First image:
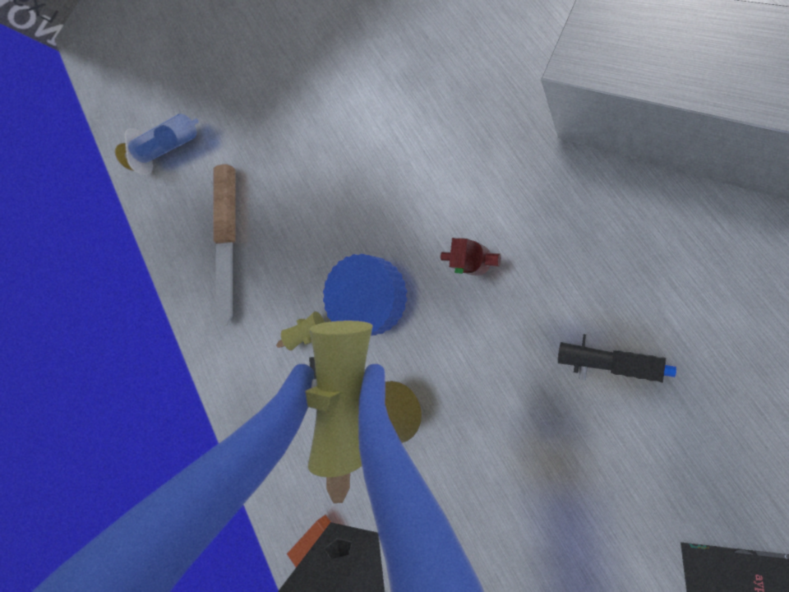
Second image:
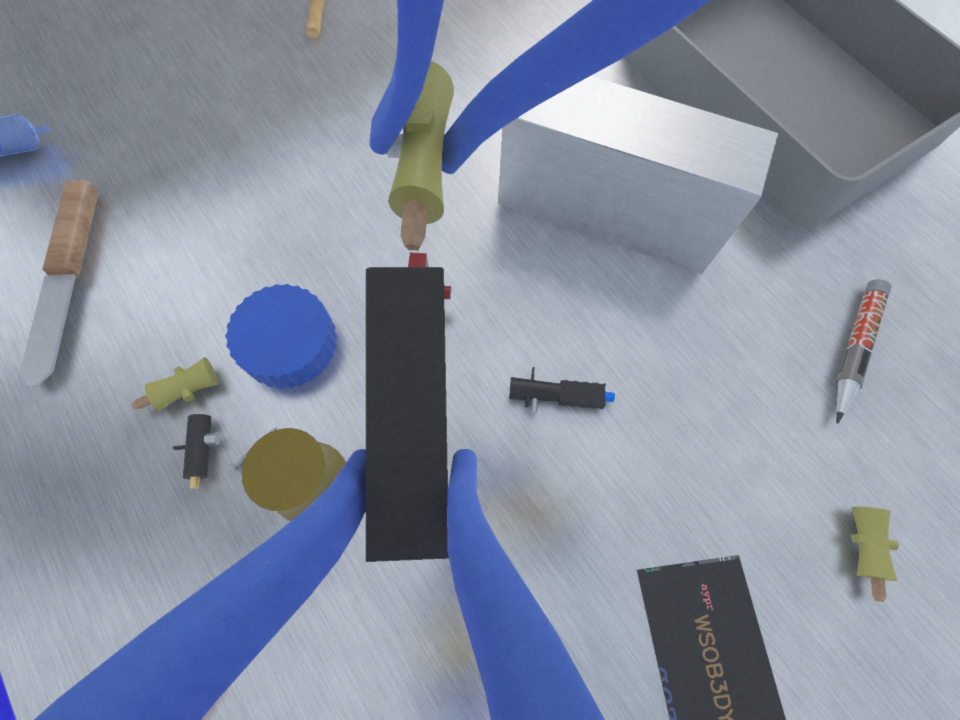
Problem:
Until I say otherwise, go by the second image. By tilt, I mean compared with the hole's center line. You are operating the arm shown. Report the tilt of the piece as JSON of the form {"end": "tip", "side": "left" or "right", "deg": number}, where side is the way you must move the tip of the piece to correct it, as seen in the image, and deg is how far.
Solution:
{"end": "tip", "side": "right", "deg": 5.7}
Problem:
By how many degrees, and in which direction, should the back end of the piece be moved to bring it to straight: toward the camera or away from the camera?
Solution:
5.9°, toward the camera
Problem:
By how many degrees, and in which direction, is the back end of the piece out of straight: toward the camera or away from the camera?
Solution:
5.9°, away from the camera
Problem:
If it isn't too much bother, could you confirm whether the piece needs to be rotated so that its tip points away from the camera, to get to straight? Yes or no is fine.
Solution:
Yes
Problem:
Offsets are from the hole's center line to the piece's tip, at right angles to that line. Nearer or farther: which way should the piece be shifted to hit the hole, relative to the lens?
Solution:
Nearer
